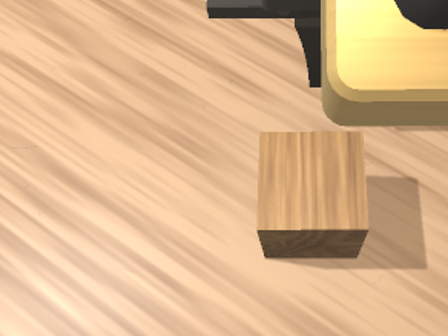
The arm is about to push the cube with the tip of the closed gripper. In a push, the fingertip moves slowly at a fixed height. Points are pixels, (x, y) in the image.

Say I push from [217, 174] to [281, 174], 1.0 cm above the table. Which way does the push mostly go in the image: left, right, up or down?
right

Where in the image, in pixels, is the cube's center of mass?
[311, 198]

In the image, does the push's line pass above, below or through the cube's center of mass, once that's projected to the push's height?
Above it

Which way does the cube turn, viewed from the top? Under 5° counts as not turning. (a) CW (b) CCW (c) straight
a
